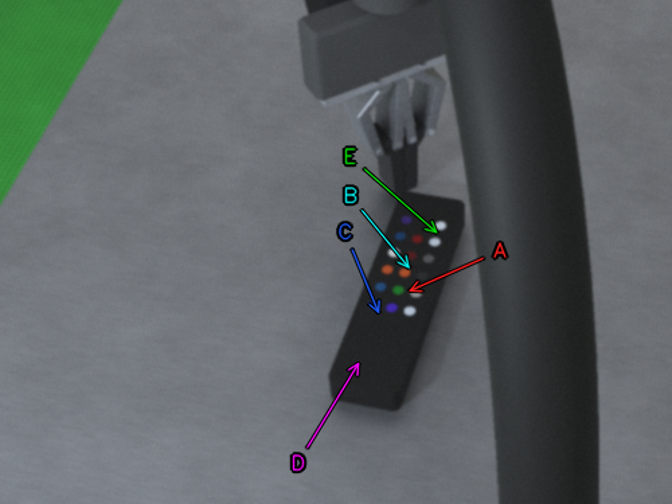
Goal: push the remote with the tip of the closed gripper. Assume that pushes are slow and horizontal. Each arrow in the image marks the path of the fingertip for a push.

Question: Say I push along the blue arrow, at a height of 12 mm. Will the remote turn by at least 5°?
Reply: Yes.

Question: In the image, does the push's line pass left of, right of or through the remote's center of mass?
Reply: Left of it

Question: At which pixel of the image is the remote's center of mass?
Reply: (400, 295)
